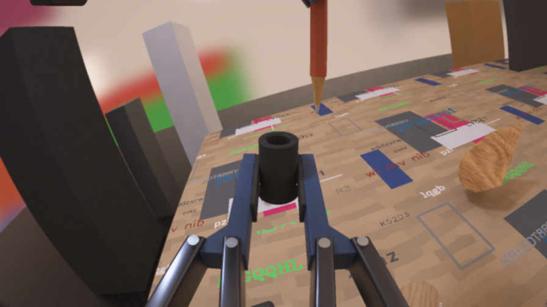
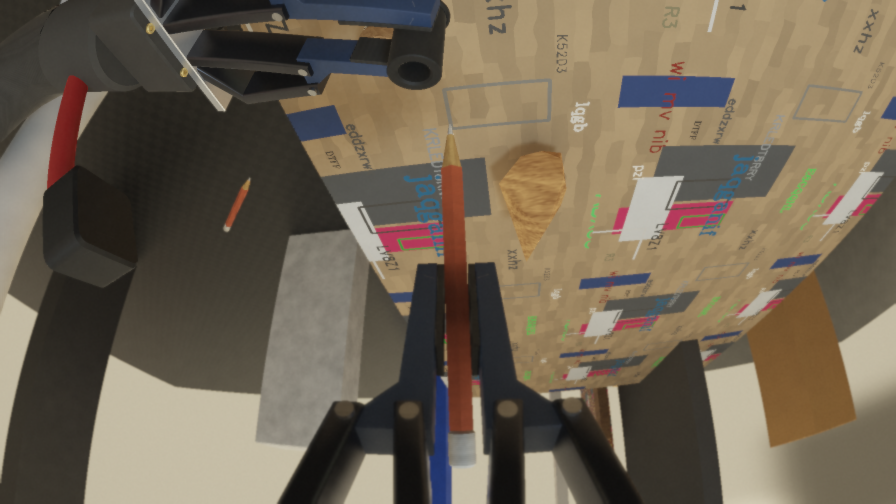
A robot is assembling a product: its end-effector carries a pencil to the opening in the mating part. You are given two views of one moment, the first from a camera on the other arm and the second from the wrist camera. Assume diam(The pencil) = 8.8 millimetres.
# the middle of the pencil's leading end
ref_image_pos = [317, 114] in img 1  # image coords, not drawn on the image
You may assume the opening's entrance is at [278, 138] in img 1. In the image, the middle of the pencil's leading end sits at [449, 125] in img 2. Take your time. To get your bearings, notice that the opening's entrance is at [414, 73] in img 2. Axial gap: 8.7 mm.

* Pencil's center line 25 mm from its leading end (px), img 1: [318, 67]
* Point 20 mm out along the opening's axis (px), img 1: [278, 100]
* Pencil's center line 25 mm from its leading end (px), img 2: [452, 182]
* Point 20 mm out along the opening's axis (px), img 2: [408, 118]
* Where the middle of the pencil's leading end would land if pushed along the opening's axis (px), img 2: [450, 107]
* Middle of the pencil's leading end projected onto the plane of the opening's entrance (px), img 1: [316, 129]

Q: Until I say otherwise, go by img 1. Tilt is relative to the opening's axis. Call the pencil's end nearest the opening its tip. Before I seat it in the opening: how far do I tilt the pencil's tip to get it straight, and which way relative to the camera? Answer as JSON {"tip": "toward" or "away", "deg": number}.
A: {"tip": "away", "deg": 5}

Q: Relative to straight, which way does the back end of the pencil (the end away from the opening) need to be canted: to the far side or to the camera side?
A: Camera side

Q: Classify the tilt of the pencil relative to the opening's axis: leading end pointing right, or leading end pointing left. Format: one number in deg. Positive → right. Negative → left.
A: 1

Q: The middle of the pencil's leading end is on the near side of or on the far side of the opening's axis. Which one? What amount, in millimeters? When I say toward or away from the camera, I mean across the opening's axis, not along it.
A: 14.5 mm to the far side

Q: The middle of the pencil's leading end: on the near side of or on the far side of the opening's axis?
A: Far side
